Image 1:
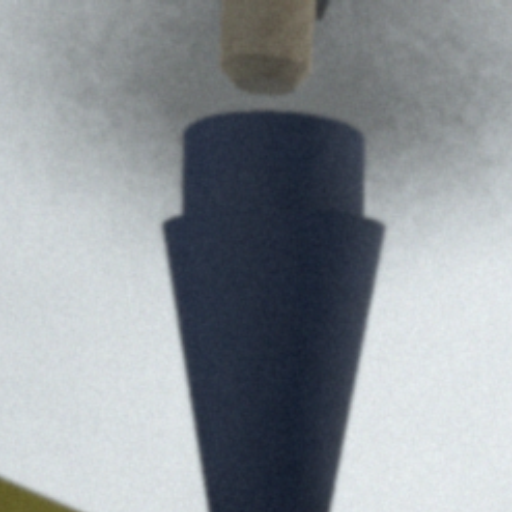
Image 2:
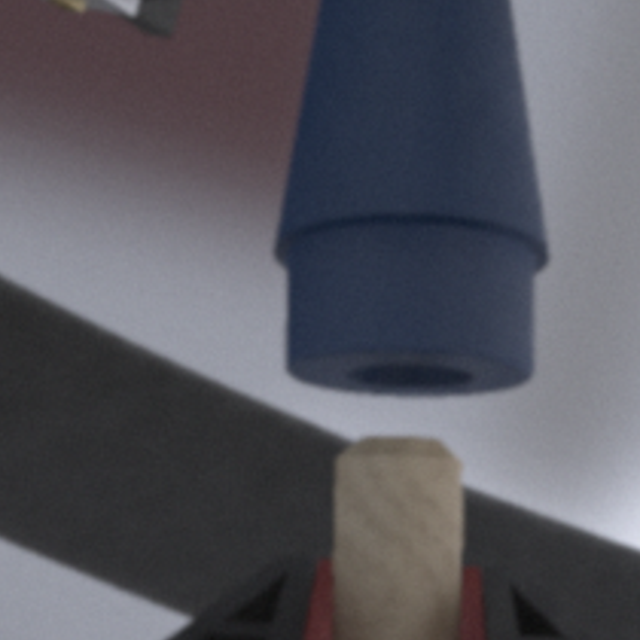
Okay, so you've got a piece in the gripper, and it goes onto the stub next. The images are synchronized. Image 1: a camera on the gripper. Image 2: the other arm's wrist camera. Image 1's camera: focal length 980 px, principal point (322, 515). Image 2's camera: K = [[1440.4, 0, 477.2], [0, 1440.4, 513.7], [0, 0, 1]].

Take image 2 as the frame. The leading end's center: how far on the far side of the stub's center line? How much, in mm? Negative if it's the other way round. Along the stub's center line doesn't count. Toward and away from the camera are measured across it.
+1
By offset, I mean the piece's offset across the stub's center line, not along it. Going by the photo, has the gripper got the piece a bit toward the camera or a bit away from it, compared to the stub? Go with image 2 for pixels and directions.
A bit away from the camera, 1 mm.
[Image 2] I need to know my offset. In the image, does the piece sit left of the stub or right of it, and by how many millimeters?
Right of it, 1 mm
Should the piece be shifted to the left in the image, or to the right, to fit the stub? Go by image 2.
It should be shifted to the left.
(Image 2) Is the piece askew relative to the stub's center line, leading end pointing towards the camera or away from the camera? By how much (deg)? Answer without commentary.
2.6° towards
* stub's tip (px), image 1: (264, 86)
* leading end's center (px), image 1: (274, 137)
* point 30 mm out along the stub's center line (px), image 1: (251, 329)
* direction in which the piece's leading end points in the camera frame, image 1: [0.02, -0.99, -0.10]
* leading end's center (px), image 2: (409, 376)
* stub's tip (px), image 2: (400, 439)
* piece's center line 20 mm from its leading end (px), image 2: (413, 167)
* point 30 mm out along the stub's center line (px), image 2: (407, 117)
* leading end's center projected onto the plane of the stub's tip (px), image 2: (408, 441)
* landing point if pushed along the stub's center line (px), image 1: (277, 87)
